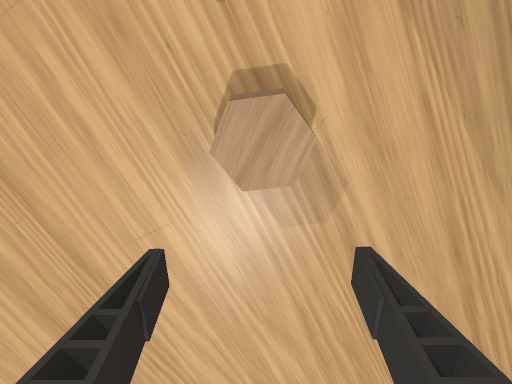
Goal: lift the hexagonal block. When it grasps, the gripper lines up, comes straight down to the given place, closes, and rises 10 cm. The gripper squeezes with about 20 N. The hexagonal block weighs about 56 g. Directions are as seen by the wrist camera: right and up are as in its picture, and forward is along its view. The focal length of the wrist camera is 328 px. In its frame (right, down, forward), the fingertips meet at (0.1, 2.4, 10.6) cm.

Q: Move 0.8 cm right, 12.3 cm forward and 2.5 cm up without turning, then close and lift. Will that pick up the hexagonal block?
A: No
